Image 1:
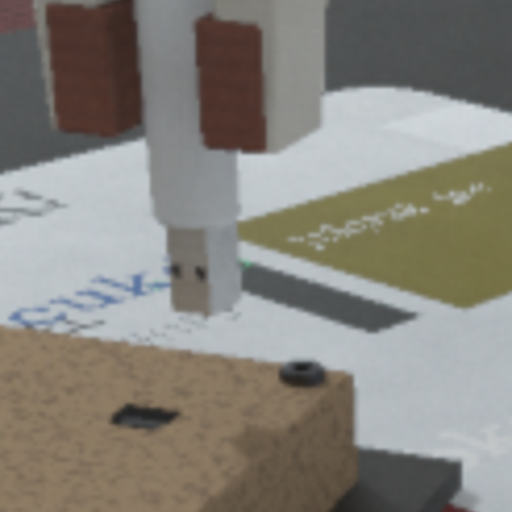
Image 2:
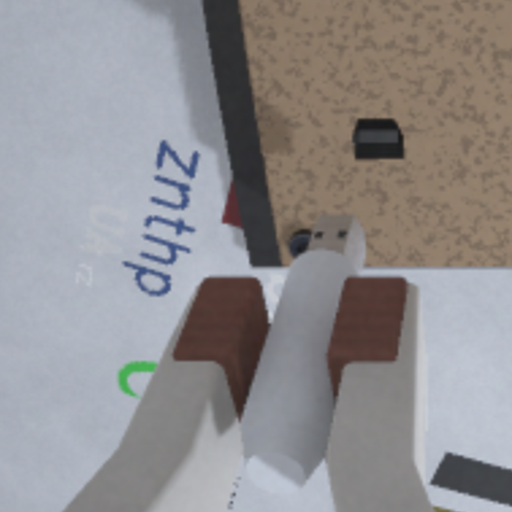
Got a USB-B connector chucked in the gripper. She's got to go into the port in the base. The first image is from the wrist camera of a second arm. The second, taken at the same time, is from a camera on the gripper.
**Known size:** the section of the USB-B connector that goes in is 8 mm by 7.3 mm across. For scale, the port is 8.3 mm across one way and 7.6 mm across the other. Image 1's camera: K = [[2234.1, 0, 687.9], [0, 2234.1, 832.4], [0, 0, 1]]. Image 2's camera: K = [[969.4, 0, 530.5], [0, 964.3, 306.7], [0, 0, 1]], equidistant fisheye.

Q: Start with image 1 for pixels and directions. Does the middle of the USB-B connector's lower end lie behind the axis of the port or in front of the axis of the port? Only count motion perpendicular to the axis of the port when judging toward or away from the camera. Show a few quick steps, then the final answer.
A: Image 1: leading end at (203, 306), port at (143, 417)
Image 2: leading end at (339, 233), port at (377, 139)
Let g be the gap along the axis, d the offset away from image 1's camera, and s the offset to the right in image 1
s ≈ 9.0 mm
In image 1 it looks 14.2 mm out along the axis: 0.93 g + 0.37 d - 0.01 s = 14.2
In image 2 it looks -2.0 mm across the axis (right is positive): 0.71 d - 0.71 s = -2.0
Solving: g = 12.9 mm, d = 6.2 mm
Final answer: behind
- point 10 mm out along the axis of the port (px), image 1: (136, 345)
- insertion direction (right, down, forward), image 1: [-0.04, 0.85, 0.53]
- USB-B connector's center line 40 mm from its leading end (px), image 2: (290, 414)
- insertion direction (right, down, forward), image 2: [0.00, -0.62, 0.78]
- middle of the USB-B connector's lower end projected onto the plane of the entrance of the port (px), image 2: (351, 190)
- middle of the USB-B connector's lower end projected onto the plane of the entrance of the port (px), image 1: (210, 397)
